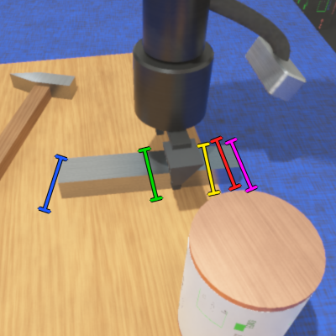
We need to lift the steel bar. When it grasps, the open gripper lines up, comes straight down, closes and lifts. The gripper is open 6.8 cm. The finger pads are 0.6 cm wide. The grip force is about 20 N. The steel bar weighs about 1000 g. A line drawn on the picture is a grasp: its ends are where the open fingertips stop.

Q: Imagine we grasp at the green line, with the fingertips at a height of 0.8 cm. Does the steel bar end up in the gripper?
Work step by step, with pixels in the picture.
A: Open fingertips: [144, 149] and [156, 199]
Way in: clear.
The fingers overlap it by 1.5 cm from their tips.
Width at the pads: 3.1 cm
Once gripped, the pads press on it head-on.
Weight: about 1000 g
Center of mass: [150, 170], 0.0 cm horizontally from the middle of where it's gripped
The pads can hold that.
Answer: Yes
